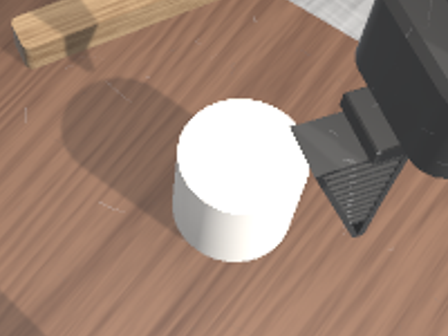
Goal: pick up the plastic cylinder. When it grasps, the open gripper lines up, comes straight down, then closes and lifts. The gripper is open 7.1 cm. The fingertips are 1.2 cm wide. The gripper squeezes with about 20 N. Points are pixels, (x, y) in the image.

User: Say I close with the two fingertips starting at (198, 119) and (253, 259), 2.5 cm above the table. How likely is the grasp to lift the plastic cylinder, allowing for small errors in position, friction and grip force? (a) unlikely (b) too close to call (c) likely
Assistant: c
